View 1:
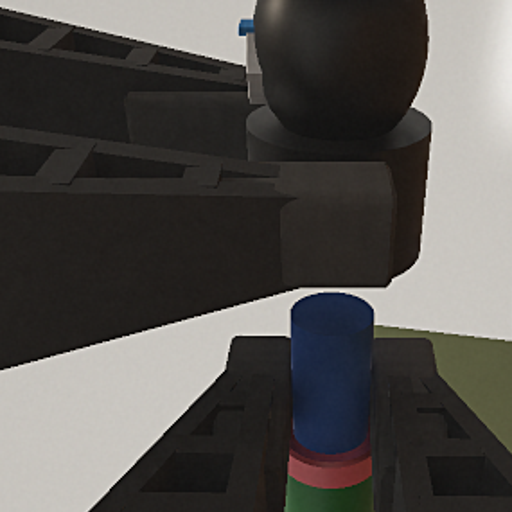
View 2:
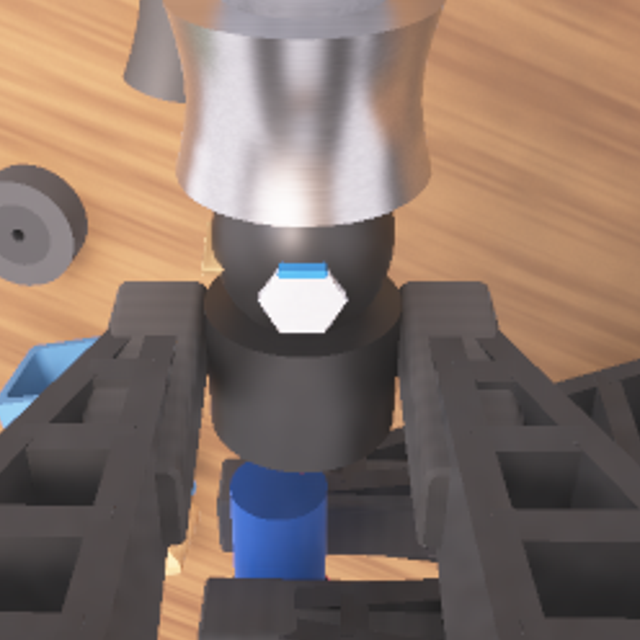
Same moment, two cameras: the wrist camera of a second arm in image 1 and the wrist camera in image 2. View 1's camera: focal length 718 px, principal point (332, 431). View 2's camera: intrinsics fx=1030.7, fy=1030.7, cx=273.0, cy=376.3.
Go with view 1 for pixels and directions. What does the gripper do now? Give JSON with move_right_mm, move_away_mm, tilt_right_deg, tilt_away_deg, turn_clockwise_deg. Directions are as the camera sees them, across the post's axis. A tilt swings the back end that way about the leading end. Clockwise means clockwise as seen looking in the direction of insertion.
{"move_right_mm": -0.5, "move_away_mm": 2.7, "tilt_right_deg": 0, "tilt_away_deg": 0, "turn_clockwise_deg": 0}
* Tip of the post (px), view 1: (332, 313)
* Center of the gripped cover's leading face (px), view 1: (336, 248)
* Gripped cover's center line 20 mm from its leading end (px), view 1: (339, 72)
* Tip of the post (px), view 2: (278, 485)
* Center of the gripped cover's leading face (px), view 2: (302, 413)
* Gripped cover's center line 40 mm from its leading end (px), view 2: (303, 62)
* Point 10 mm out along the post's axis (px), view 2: (277, 420)
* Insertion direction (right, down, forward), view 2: [0.01, 0.80, 0.60]
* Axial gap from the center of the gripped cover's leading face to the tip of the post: 10.8 mm
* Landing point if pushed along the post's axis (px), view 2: (301, 483)
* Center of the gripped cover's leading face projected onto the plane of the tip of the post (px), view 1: (335, 323)
